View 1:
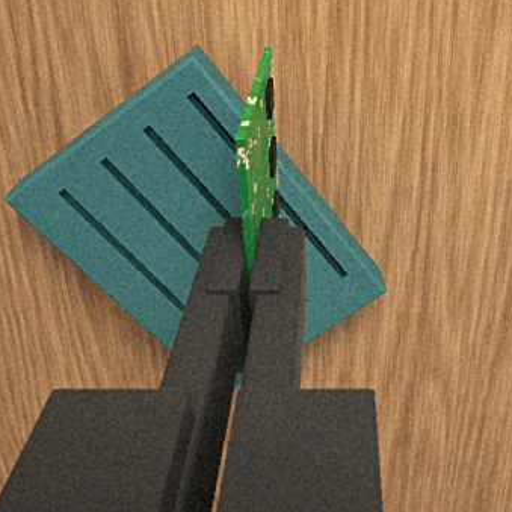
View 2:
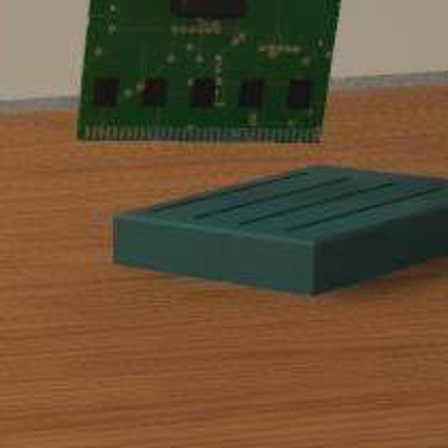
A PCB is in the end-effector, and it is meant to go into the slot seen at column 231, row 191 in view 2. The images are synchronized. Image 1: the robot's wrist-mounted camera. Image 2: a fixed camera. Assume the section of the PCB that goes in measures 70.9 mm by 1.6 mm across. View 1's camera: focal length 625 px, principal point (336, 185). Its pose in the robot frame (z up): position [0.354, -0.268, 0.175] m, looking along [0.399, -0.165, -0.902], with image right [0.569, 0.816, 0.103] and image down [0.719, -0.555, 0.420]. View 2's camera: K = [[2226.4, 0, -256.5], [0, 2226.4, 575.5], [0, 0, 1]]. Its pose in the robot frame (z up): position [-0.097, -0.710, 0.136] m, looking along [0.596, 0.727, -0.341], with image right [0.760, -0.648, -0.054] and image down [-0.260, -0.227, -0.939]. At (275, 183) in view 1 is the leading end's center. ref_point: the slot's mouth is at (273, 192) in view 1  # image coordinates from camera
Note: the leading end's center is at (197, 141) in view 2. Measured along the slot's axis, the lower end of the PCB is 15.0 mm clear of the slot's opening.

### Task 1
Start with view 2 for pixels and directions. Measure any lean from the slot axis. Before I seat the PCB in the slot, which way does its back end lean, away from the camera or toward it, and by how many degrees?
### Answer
Toward the camera, by 4 degrees.
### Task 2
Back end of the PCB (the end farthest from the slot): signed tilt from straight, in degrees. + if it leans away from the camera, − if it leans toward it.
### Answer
-4°
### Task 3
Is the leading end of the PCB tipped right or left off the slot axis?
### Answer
left
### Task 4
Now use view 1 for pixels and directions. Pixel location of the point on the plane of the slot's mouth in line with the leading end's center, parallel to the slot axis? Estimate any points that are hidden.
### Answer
(274, 160)
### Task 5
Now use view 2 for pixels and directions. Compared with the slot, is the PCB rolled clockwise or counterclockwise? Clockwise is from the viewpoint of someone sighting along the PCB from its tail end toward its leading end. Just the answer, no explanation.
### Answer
clockwise
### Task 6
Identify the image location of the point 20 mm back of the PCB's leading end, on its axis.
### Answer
(206, 70)
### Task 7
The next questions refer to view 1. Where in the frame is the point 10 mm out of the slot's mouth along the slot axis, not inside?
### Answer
(274, 208)
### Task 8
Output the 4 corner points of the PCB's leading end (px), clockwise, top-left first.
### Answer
(265, 53), (272, 53), (284, 288), (278, 288)
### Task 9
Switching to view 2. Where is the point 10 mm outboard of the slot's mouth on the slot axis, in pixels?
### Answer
(232, 156)
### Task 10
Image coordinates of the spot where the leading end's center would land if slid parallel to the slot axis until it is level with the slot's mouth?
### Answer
(197, 193)
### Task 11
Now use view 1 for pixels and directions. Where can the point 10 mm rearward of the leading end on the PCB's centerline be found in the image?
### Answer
(272, 203)
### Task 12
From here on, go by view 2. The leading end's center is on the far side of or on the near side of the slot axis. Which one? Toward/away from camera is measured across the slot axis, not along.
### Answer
near side
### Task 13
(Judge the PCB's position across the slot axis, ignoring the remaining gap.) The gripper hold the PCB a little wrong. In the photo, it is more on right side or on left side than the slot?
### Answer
Left side
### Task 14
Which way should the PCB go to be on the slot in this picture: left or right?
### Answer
right
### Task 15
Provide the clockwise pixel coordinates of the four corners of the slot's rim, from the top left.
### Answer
(148, 211), (303, 172), (310, 173), (155, 212)
